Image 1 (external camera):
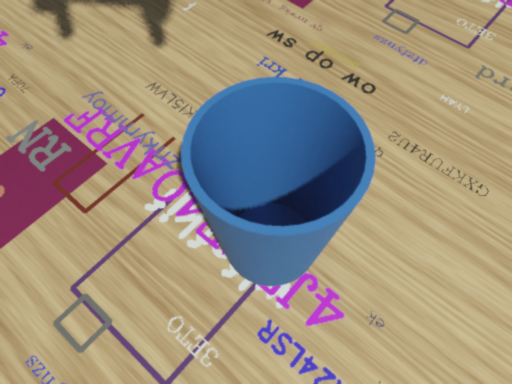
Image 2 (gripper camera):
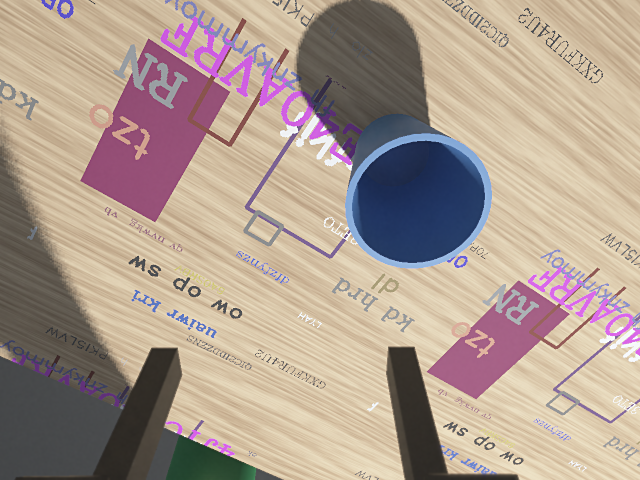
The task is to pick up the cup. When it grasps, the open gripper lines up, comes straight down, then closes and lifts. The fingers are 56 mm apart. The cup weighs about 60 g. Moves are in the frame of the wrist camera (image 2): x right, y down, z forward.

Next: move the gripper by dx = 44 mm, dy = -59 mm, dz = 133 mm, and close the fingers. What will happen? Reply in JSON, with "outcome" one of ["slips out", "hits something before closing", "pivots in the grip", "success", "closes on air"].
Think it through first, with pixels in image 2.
Open fingertips: (330, 191) and (434, 190)
Their height above the table: 69 mm
Way in: clear.
The fingers overlap it by 20 mm from their tips.
Width at the pads: 5 mm
Once gripped, the pads press on it head-on.
Weight: about 60 g
Center of mass: (403, 174), 34 mm horizontally from the middle of where it's gripped
The pads can hold that.
Answer: {"outcome": "success"}
